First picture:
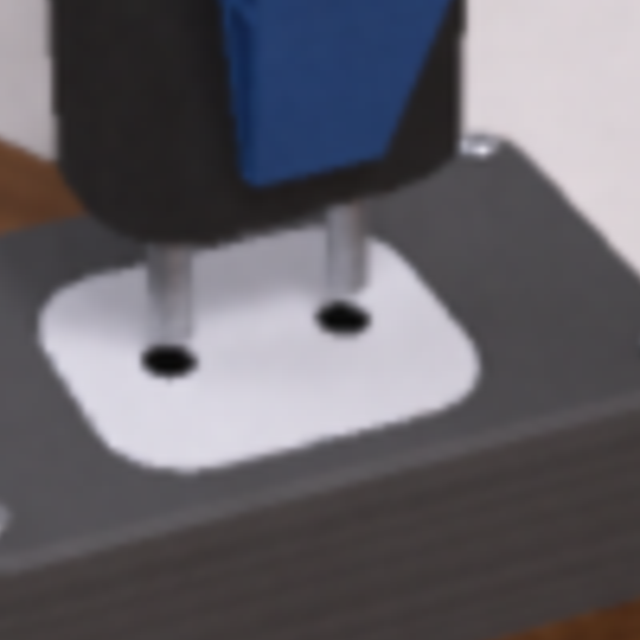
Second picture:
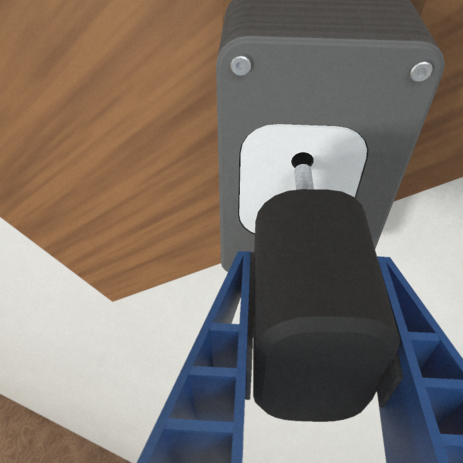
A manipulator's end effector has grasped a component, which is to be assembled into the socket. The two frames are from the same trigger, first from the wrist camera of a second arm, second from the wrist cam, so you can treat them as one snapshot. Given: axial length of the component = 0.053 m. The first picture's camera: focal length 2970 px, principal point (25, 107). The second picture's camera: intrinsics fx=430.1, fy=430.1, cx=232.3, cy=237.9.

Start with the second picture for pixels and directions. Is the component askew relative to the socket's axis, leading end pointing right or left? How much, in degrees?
2 deg left
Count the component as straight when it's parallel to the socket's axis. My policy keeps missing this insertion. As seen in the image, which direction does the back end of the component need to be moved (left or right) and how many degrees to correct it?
Left, 2 degrees
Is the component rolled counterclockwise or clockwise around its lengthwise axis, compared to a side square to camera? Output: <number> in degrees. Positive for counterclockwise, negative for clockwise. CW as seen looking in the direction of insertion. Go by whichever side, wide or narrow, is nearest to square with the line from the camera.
-11
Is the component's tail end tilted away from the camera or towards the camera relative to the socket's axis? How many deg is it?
2 deg towards
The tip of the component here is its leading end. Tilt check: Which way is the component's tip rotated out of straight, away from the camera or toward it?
The tip is rotated 2° away from the camera.
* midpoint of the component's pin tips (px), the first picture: (260, 310)
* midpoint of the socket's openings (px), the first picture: (256, 339)
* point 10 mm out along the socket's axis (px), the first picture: (260, 258)
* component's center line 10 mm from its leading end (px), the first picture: (259, 228)
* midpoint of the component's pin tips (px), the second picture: (298, 198)
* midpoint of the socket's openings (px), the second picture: (298, 189)
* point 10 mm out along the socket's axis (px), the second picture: (299, 214)
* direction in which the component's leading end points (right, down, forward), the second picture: [0.03, -0.71, 0.70]
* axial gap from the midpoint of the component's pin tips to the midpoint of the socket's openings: 4 mm
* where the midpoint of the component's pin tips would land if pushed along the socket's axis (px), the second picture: (298, 189)
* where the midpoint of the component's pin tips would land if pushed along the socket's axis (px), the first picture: (259, 339)
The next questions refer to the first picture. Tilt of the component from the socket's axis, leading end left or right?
right
